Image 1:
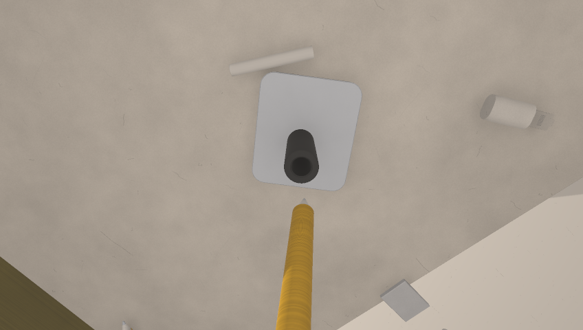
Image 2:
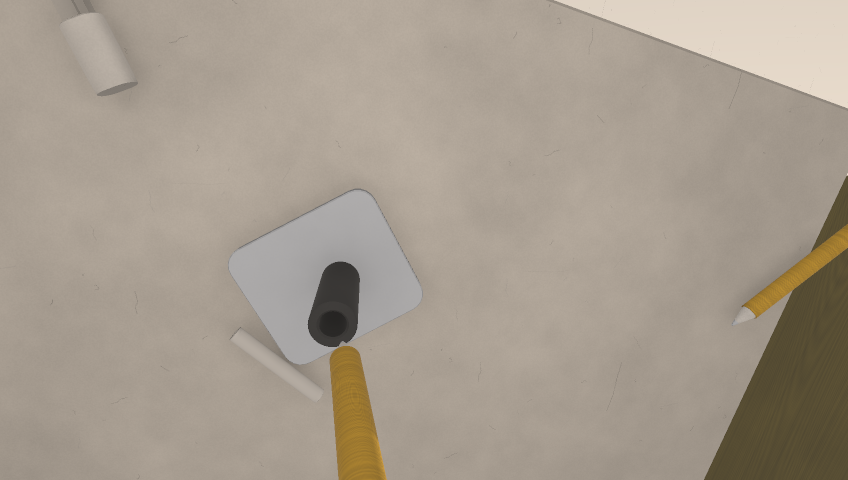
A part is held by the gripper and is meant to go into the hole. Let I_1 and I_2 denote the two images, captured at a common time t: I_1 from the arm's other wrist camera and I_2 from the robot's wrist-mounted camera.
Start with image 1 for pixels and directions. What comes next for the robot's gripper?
Swing the part's rear end 3.7° right and 5.3° to the near side, pivoting on its leading end. Move the part 0.8 mm left and 7.5 mm to the near side. Then push it straight in.
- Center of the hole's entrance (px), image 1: (301, 167)
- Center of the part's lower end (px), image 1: (304, 199)
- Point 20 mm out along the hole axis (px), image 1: (301, 180)
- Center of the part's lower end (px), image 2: (342, 342)
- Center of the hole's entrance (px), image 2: (332, 325)
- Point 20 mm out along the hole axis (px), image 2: (328, 348)
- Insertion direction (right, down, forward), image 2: [-0.12, -0.24, 0.96]
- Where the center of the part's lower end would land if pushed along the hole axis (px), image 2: (346, 312)
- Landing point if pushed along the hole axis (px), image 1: (303, 179)
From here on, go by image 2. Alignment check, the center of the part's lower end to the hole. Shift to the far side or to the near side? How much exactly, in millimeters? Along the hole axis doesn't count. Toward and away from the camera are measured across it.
6.0 mm to the far side
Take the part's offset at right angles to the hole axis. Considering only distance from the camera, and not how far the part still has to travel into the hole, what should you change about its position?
Move it farther from the camera
